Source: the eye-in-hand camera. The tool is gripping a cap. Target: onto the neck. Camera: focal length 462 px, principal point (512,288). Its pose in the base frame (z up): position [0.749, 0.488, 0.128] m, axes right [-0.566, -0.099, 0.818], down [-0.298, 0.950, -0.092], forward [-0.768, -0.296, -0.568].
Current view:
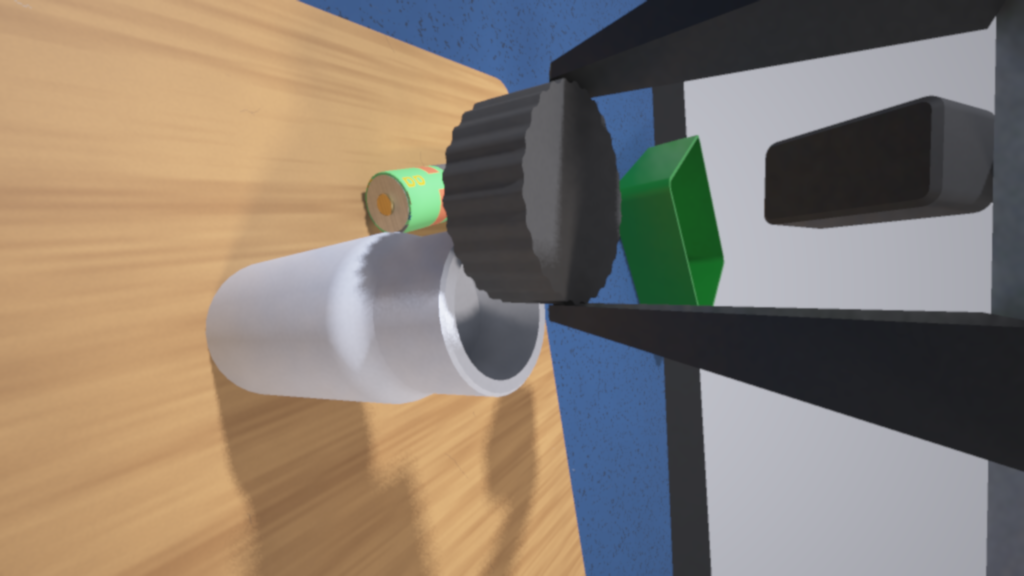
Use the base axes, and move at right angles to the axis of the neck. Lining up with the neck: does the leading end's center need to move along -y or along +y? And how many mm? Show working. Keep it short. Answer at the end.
Move down in the image ≈ 18.9 mm, along [-0.44, 0.90, 0.00]
Move farther from the camera ≈ -3.3 mm, along [-0.90, -0.44, 0.00]
y: 18.9 × 0.9 + -3.3 × -0.44 = 18.5 mm
Answer: 18.5 mm +y

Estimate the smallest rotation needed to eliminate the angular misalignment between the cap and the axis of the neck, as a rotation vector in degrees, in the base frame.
[5, 2, 0]

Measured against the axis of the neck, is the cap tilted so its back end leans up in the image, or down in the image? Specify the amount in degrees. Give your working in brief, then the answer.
Leading end at (509,203)
10 mm back along its center line: (557,198)
If it were straight, that would be at (556,192)
The difference has a component of 6.0 px down in the image
At about 5.86 px/mm, that's 6.0 / 5.86 = 1.0 mm
Its back end leans asin(1.0 / 10) = 6° that way, so its leading end points up in the image
Answer: 6° down

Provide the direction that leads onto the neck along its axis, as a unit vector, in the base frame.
[0.00, 0.00, -1.00]

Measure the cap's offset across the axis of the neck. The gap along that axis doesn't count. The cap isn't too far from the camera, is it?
Yes, it is.

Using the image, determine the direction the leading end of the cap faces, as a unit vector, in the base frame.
[0.04, -0.09, -0.99]
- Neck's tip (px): (502,308)
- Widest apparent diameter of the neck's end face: 167 px
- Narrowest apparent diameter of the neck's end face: 99 px
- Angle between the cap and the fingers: 0°
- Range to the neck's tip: 8.6 cm
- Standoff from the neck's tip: 3.1 mm
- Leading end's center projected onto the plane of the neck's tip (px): (496,206)
